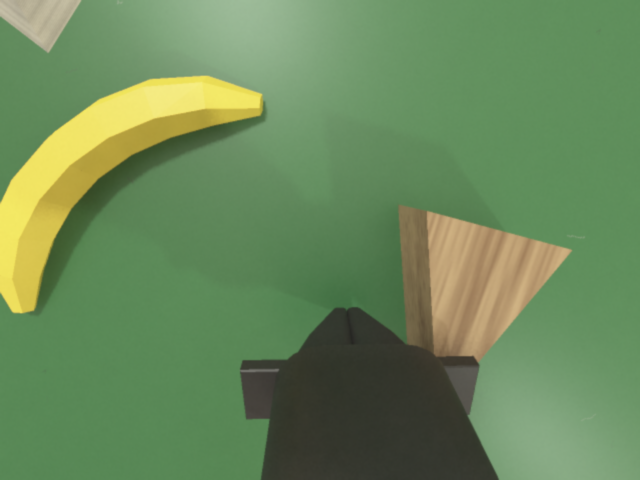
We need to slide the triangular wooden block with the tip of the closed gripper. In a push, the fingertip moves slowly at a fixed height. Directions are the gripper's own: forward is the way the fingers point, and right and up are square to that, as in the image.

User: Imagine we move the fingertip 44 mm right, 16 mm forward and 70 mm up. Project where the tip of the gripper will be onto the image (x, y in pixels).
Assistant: [437, 169]

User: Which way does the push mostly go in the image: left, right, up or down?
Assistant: up

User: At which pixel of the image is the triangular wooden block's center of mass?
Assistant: [454, 278]

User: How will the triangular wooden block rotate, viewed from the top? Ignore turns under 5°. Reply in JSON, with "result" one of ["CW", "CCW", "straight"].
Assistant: {"result": "CW"}

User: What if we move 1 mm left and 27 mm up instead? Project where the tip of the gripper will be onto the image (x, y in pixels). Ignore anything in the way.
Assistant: [344, 265]

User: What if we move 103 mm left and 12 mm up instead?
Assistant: [141, 296]

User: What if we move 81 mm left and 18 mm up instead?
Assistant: [183, 284]

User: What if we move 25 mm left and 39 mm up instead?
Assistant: [296, 243]
